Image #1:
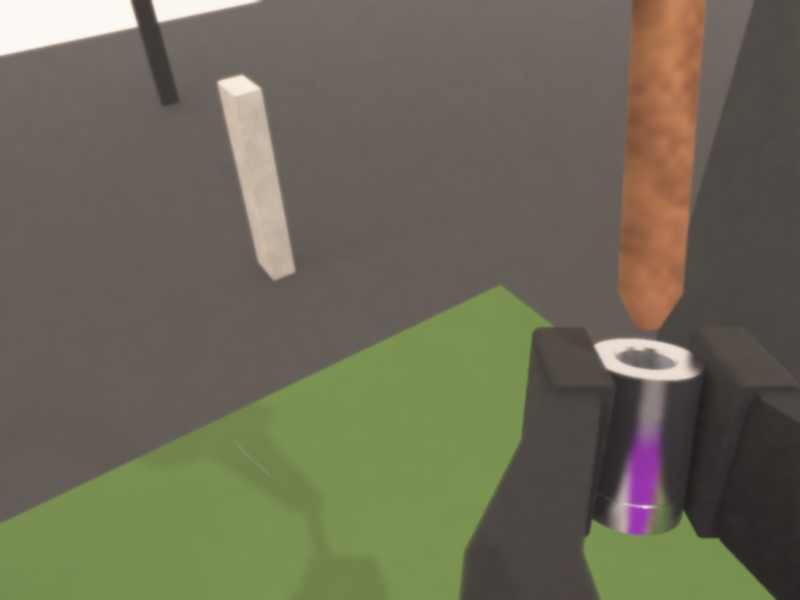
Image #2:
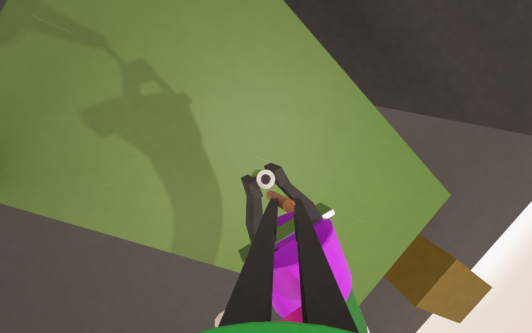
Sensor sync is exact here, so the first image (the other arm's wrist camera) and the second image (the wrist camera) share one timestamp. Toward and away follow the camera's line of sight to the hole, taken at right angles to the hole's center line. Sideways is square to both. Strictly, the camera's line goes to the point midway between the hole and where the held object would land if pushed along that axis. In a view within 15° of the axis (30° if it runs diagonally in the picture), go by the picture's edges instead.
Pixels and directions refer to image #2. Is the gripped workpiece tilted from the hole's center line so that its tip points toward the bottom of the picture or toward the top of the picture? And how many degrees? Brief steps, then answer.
Tip at (269, 194)
50 mm back along its center line: (288, 205)
If it were straight, that would be at (292, 205)
The difference has a component of 1.6 px toward the bottom of the picture
At about 1.81 px/mm, that's 1.6 / 1.81 = 0.9 mm
Its tail end leans asin(0.9 / 50) = 1° that way, so its tip points toward the top of the picture
Final answer: Up, 1 degree
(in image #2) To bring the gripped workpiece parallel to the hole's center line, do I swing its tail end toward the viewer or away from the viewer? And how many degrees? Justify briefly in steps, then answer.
Tip at (269, 194)
50 mm back along its center line: (288, 205)
If it were straight, that would be at (292, 205)
The difference has a component of 3.8 px toward the viewer
At about 1.68 px/mm, that's 3.8 / 1.68 = 2.3 mm
Its tail end leans asin(2.3 / 50) = 3° that way, so its tip points away from the viewer
Final answer: Away, 3 degrees
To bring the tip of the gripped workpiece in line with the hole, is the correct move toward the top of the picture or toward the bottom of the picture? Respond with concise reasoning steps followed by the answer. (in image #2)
Tip at (269, 194), hole at (265, 179)
Gap along the axis ≈ 8.4 mm
Pushed straight in, it lands at (266, 193)
Its miss has a component of 12.9 px toward the bottom of the picture
Scale that way ≈ 1.25 px/mm
Offset = 12.9 / 1.25 = 10.3 mm
Final answer: Up
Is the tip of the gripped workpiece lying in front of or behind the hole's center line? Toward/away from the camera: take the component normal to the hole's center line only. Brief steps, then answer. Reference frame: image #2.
Image #2: tip at (269, 194), hole at (265, 179)
Image #1: tip at (647, 325), hole at (645, 357)
Let g be the gap along the axis, d the offset away from image #2's camera, and s the offset downward in image #2
s ≈ 10.3 mm
In image #2 it looks 5.1 mm out along the axis: 0.25 g + 0.96 d - 0.11 s = 5.1
In image #1 it looks 3.9 mm out along the axis: 0.94 g - 0.14 d - 0.32 s = 3.9
Solving: g = 8.3 mm, d = 4.3 mm
Final answer: Behind
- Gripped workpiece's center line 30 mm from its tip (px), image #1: (664, 66)
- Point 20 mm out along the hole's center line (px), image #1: (662, 217)
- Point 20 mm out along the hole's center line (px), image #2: (272, 180)
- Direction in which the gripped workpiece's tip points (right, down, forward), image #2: [-0.20, 0.00, 0.98]
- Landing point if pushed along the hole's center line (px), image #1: (639, 388)
